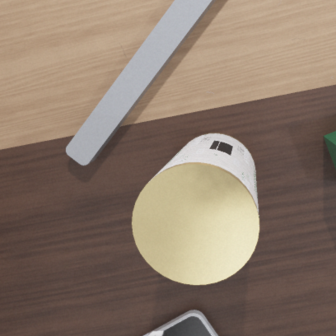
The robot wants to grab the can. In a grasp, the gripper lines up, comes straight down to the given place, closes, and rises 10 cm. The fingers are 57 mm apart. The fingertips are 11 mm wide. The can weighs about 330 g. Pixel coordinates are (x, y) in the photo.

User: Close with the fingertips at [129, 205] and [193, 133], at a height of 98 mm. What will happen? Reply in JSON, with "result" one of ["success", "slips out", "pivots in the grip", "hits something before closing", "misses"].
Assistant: {"result": "slips out"}
